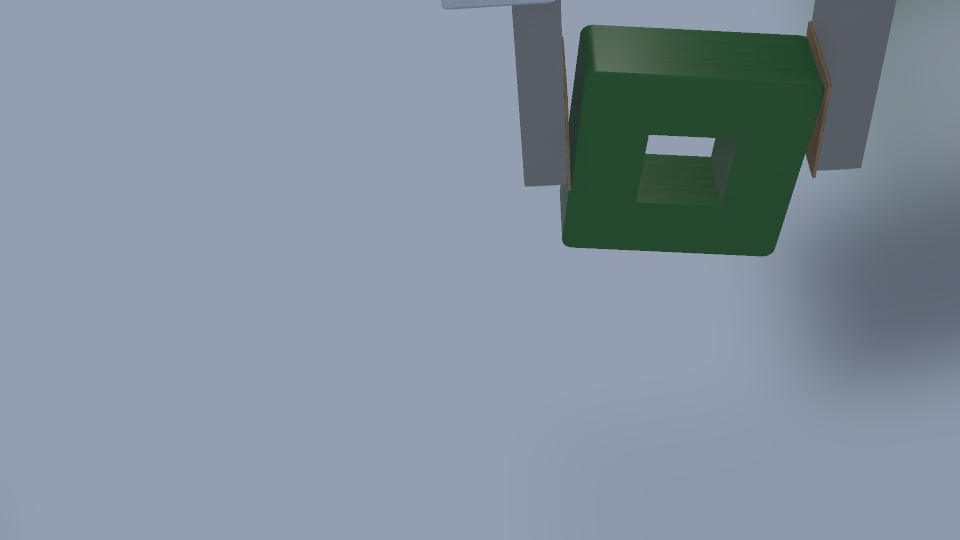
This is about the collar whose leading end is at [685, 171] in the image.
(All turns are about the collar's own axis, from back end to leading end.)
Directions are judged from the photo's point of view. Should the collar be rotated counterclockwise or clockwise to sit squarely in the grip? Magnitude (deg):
7° counterclockwise

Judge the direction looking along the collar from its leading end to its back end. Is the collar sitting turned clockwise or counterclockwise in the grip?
clockwise

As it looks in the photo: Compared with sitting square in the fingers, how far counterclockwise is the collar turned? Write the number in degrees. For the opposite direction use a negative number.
-7

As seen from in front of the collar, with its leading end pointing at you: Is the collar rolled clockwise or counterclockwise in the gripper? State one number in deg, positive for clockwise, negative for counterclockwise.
7
